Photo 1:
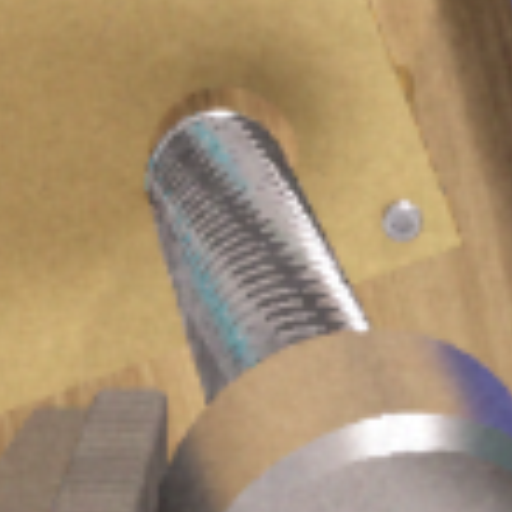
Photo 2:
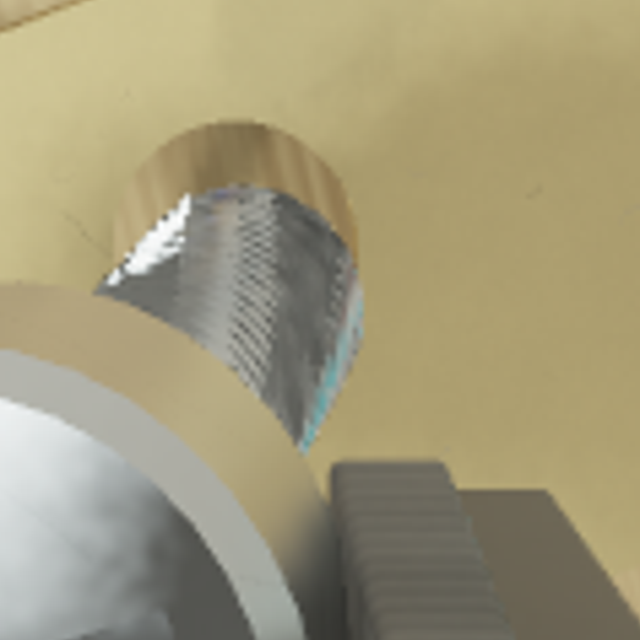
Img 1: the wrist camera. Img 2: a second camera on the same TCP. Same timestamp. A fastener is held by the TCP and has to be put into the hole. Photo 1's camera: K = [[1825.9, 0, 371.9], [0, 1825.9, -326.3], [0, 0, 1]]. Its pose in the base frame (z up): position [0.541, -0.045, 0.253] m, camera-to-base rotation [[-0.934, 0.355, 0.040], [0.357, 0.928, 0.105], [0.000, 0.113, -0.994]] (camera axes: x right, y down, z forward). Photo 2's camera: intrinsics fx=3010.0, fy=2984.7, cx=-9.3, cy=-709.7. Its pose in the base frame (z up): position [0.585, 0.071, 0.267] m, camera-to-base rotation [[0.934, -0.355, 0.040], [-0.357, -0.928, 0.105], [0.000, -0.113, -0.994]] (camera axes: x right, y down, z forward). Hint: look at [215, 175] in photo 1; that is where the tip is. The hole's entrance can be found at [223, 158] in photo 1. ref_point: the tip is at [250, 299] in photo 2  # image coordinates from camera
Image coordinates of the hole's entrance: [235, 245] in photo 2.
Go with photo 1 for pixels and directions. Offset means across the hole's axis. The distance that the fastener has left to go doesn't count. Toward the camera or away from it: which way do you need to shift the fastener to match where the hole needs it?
Away

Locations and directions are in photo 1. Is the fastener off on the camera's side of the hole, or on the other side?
the camera's side

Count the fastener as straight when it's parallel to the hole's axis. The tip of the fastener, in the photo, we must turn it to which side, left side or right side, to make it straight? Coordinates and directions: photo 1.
right

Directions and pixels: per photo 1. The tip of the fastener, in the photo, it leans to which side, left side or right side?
left
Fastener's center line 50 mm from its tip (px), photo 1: [302, 397]
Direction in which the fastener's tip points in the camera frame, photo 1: [-0.23, -0.11, 0.97]
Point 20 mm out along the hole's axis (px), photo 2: [261, 308]
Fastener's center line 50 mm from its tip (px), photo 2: [105, 506]
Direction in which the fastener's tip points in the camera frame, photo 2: [0.23, 0.11, 0.97]
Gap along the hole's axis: 9.4 mm
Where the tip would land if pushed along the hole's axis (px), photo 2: [238, 270]
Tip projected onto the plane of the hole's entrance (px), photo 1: [222, 144]
